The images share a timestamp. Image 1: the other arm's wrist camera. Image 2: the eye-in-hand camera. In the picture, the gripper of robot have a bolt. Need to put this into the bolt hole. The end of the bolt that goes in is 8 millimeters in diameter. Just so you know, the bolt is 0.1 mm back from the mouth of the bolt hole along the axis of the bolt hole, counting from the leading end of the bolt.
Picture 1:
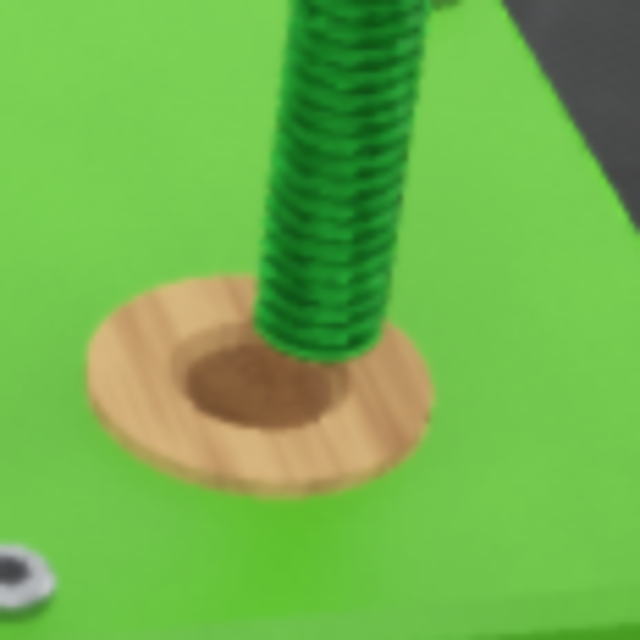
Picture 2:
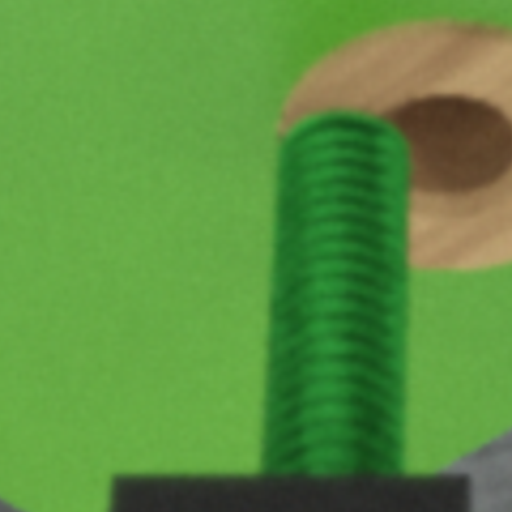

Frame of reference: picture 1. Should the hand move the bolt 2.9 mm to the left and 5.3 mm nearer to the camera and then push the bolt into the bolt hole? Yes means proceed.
Yes. It's already straight, so go ahead.
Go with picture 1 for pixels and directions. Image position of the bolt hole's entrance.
(259, 375)
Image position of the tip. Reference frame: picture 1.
(317, 327)
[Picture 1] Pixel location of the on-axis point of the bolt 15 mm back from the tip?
(346, 106)
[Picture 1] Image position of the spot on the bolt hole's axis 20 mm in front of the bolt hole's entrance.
(297, 75)
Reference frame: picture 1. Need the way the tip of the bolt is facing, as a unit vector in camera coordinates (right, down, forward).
[-0.08, 0.80, 0.60]
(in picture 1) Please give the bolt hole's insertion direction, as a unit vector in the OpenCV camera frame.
[-0.08, 0.80, 0.60]
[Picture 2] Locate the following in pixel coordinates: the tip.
(344, 152)
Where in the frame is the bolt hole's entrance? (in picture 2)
(447, 157)
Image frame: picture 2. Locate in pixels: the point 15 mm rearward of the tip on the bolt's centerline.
(337, 348)
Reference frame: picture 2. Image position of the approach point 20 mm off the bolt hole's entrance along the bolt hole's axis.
(447, 425)
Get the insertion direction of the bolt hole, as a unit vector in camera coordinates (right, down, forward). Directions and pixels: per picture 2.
[0.00, -0.73, 0.68]
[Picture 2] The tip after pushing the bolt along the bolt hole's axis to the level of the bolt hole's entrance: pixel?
(344, 150)
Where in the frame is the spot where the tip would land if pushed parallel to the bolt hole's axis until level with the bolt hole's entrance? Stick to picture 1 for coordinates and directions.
(317, 329)
